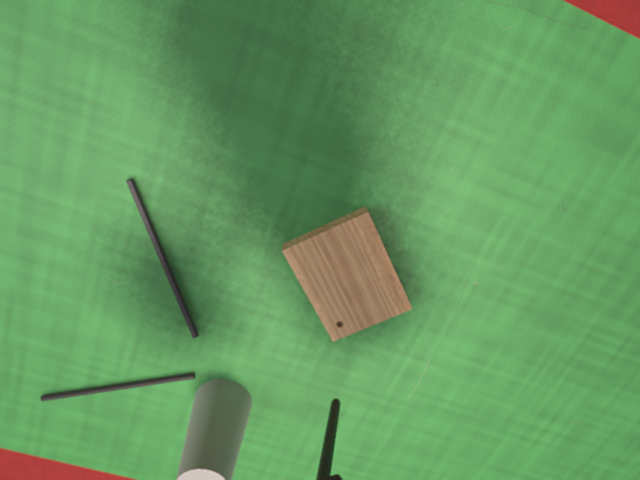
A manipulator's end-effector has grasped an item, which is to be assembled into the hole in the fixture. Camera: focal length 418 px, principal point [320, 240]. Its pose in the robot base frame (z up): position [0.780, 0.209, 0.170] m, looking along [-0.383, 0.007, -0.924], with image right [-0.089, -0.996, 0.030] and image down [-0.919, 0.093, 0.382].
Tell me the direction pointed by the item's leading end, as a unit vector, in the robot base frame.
[-0.34, -0.11, -0.93]

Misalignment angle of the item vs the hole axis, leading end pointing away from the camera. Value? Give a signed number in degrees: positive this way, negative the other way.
20.2

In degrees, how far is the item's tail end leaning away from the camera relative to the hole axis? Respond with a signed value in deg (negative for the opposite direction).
-20.2

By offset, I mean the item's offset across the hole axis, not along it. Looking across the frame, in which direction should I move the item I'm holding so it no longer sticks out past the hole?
To the right.

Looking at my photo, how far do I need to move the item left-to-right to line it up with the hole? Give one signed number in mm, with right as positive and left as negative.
+5 mm

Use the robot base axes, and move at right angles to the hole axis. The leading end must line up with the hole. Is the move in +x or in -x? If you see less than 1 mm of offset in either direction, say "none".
+x

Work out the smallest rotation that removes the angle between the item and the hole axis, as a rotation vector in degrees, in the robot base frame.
[6, -20, 0]

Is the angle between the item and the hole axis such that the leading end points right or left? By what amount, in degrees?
6.0 deg right

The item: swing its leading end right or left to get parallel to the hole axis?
Left

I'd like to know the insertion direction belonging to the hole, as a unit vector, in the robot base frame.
[0.00, 0.00, -1.00]

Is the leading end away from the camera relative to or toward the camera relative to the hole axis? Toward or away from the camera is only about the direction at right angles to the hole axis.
Away

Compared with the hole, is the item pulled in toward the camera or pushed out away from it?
Pushed out

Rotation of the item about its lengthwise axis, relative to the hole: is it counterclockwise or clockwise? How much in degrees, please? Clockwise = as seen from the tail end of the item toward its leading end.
Can't tell exactly from this view: probably between 13.0 deg clockwise and 24.0 deg counterclockwise. A closer look or another angle would help.
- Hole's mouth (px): [339, 324]
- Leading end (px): [336, 402]
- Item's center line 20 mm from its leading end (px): [331, 429]
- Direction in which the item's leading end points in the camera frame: [0.11, -0.05, 0.99]
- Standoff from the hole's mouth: 44 mm
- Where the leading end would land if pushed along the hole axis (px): [329, 331]
